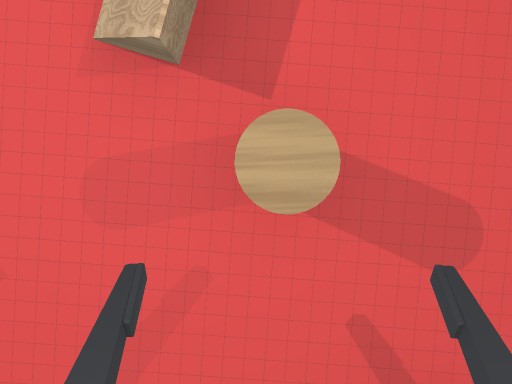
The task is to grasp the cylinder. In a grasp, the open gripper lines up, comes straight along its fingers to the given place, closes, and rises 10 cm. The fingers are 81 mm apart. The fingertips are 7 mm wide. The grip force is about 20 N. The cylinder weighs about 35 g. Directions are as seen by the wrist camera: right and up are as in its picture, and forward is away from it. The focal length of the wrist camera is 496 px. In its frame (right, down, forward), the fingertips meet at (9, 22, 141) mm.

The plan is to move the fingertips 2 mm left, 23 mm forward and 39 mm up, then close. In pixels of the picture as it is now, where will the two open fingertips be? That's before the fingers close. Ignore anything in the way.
(156, 140) and (402, 141)

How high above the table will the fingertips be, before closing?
59 mm

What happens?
It's held firmly, and lifts cleanly.

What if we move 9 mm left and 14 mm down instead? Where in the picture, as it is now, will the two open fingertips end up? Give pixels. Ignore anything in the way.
(112, 318) and (398, 320)

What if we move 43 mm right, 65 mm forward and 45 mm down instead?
(285, 353) and (480, 354)

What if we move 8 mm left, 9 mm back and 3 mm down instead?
(106, 288) and (412, 289)

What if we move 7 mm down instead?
(146, 294) and (431, 296)

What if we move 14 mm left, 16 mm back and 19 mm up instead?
(78, 205) and (399, 207)
